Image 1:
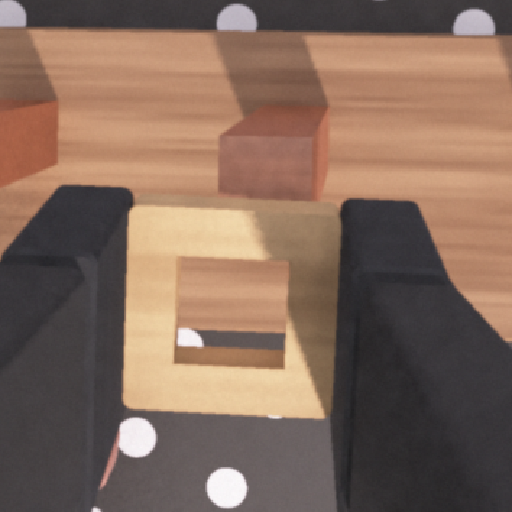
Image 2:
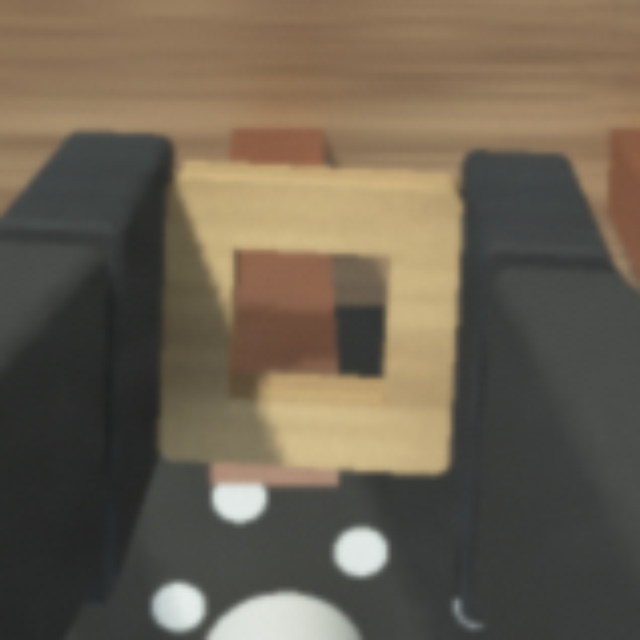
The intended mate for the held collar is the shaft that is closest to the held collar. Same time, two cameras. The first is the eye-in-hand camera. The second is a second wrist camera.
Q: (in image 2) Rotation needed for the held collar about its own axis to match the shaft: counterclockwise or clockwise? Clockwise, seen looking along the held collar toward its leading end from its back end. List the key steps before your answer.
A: Across its leading end, its midline runs from (172, 296) to (452, 310)
Matched to the shaft, that would run from (172, 300) to (452, 305)
So it's rolled about 2° clockwise
=> counterclockwise
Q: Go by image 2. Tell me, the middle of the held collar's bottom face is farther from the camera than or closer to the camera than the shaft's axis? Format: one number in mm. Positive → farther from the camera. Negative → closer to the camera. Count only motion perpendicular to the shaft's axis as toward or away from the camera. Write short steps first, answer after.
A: Leading end at (312, 303), shaft at (274, 426)
Gap along the axis ≈ 2.8 mm
Pushed straight on, it lands at (311, 288)
Its miss has a component of 137.3 px closer to the camera
Scale that way ≈ 11.22 px/mm
Offset = 137.3 / 11.22 = 12.2 mm
=> -12.2
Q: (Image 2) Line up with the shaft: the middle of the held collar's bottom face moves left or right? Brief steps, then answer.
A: Leading end at (312, 303), shaft at (274, 426)
Gap along the axis ≈ 2.8 mm
Pushed straight on, it lands at (311, 288)
Its miss has a component of 39.2 px right
Scale that way ≈ 12.18 px/mm
Offset = 39.2 / 12.18 = 3.2 mm
=> left
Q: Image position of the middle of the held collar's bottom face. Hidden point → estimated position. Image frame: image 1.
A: (233, 296)
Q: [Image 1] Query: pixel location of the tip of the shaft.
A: (264, 183)
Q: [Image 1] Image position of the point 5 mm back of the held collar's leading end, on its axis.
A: (231, 310)
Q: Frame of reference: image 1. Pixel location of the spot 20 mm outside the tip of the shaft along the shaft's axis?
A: (247, 207)
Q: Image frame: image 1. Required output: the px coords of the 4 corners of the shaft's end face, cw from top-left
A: (219, 135), (312, 137), (311, 231), (217, 228)
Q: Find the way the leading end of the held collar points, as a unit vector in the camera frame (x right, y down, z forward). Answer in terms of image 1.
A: [0.02, -0.13, 0.99]
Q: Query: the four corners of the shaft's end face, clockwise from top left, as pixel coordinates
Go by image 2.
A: (209, 368), (338, 367), (337, 484), (210, 485)
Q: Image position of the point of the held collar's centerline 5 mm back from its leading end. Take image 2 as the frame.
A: (309, 324)
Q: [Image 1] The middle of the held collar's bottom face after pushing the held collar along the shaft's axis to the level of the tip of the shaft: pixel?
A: (236, 290)
